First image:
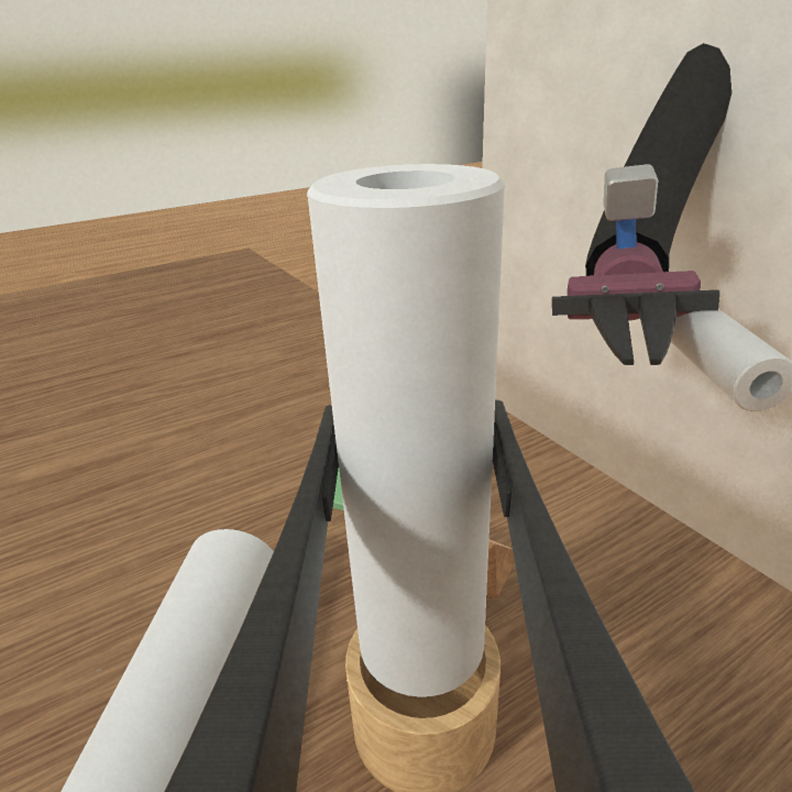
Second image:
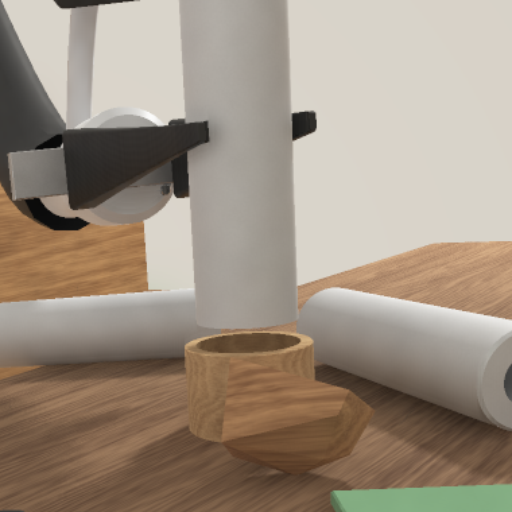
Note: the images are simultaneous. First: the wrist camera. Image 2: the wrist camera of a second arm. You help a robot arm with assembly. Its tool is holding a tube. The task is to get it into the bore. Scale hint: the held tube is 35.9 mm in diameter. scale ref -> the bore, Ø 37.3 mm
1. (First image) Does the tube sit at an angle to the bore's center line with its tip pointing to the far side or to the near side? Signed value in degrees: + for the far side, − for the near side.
0
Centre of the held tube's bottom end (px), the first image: [421, 637]
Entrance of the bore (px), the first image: [422, 656]
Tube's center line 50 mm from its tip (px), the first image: [416, 504]
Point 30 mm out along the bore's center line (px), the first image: [420, 584]
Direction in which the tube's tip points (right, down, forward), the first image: [0.05, 0.87, 0.49]
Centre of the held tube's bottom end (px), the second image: [246, 320]
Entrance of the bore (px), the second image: [247, 342]
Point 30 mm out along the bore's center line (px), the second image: [243, 261]
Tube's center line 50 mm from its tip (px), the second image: [240, 182]
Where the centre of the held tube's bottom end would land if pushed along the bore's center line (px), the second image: [247, 342]
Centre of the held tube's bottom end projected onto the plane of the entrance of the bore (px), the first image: [422, 656]
